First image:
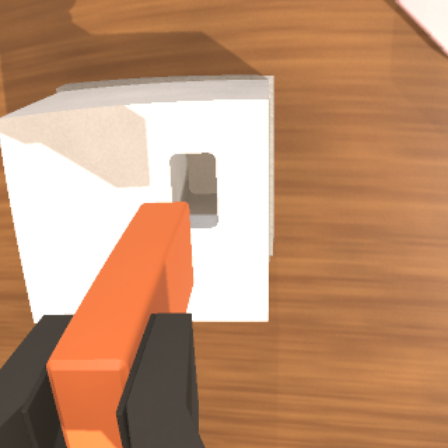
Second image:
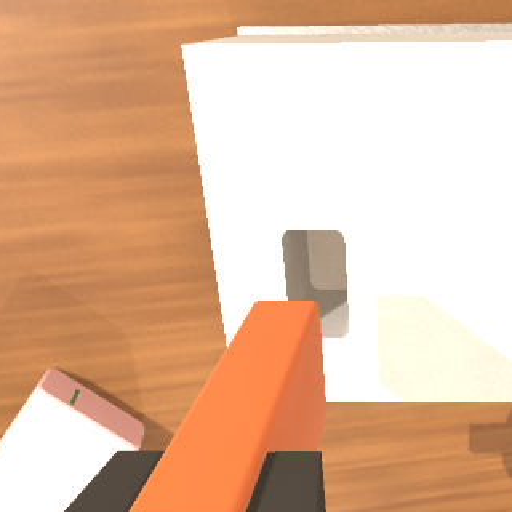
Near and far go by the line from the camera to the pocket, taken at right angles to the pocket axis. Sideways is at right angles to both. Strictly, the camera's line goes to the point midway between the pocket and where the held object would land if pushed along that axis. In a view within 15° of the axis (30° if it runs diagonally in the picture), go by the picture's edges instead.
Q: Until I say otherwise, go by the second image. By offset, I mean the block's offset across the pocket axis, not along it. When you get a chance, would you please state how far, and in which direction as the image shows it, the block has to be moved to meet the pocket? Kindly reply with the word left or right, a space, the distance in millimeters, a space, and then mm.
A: left 0.8 mm

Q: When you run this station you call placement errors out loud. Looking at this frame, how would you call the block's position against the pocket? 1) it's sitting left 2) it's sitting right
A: 2
